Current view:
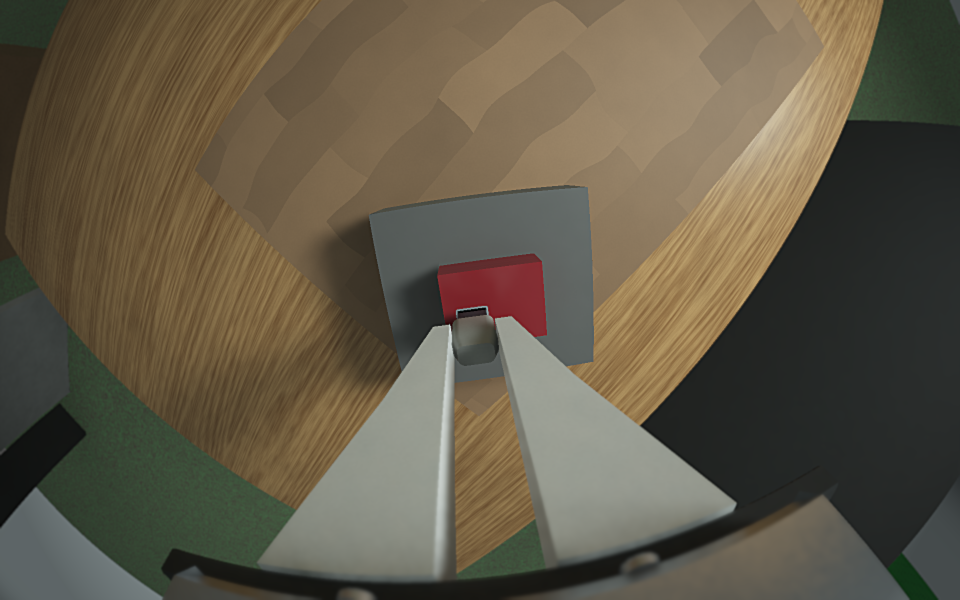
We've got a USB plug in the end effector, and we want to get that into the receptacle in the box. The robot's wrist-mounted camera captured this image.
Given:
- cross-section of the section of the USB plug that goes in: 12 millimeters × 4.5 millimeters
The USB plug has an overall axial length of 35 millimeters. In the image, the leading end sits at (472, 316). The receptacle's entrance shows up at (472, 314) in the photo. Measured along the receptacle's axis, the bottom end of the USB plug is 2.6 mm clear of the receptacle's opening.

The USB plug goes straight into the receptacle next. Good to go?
Yes. It's lined up and straight, so guide it straight in.
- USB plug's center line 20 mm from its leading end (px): (474, 336)
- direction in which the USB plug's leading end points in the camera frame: [-0.05, -0.32, 0.95]
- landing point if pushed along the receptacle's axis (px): (472, 314)
